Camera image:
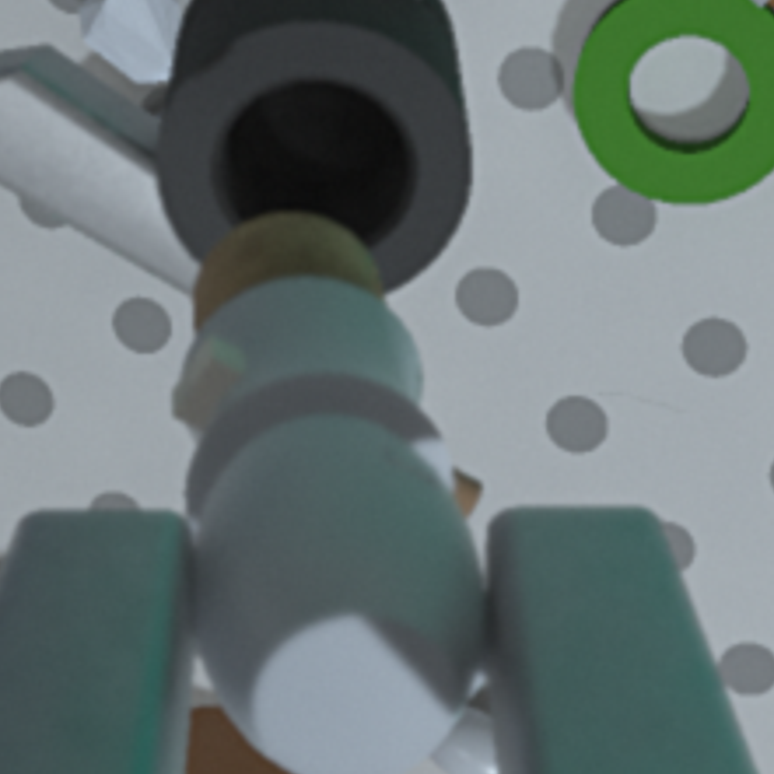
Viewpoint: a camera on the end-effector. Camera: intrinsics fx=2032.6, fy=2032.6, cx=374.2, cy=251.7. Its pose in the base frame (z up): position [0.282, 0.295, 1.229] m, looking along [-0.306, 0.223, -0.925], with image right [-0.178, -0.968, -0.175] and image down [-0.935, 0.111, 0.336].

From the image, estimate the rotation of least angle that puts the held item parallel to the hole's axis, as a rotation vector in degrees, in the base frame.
[-6, -3, -1]

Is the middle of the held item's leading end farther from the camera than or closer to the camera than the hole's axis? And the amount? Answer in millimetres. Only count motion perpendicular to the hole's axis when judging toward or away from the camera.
0.2 mm closer

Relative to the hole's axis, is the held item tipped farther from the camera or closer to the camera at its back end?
closer

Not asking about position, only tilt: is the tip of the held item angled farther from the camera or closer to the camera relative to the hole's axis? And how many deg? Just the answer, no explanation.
4 deg farther

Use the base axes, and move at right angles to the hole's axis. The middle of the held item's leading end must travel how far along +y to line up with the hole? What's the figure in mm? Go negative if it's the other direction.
-1.7
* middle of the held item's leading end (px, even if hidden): [286, 297]
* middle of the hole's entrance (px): [314, 171]
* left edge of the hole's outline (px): [218, 168]
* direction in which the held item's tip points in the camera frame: [-0.11, -0.40, 0.91]
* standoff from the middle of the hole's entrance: 21.4 mm
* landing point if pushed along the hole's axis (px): [292, 169]
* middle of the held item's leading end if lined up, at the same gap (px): [311, 300]
